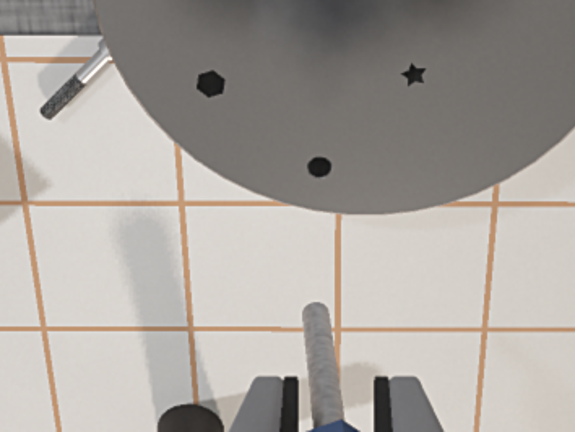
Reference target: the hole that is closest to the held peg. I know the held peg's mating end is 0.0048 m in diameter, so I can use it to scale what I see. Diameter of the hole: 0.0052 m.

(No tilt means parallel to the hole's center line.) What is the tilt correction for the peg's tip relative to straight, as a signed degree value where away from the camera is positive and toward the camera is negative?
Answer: -5°
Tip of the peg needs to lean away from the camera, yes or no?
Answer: No
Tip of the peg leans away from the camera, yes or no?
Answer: Yes
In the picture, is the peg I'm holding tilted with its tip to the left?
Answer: Yes
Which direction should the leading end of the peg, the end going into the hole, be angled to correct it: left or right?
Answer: right
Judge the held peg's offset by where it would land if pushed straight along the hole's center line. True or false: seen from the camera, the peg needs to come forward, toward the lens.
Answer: True
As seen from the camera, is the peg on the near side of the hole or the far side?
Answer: far
